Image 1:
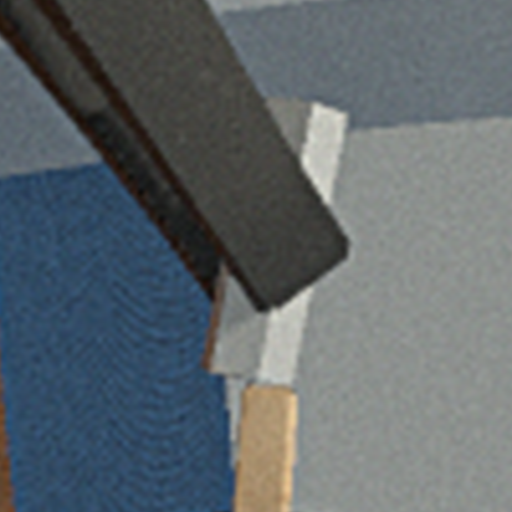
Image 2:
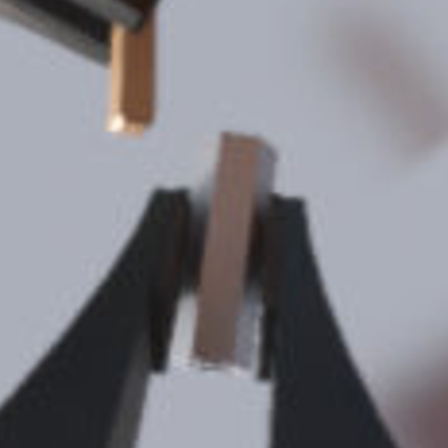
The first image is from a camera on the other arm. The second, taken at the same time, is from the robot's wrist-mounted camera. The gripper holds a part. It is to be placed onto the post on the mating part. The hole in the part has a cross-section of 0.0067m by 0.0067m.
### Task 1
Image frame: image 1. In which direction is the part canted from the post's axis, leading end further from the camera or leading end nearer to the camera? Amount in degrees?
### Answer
Further, 7°

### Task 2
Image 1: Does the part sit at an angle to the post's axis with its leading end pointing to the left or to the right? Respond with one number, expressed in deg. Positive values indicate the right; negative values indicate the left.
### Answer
-7

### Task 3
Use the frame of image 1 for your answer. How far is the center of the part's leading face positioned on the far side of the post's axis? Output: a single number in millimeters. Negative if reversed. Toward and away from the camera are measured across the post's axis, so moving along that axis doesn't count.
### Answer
18.0

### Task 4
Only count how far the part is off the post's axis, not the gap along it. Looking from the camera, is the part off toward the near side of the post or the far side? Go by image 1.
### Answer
Far side
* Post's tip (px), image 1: [270, 387]
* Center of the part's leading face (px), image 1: [245, 378]
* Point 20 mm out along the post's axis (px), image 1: [282, 229]
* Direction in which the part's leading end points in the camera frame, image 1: [-0.20, 0.97, 0.17]
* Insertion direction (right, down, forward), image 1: [-0.07, 1.00, 0.07]
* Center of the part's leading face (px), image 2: [239, 144]
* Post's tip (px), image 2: [131, 129]
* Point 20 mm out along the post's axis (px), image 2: [129, 242]
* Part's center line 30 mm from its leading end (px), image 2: [216, 318]
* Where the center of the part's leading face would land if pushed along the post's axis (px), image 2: [239, 133]
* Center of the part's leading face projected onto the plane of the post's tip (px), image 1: [244, 393]
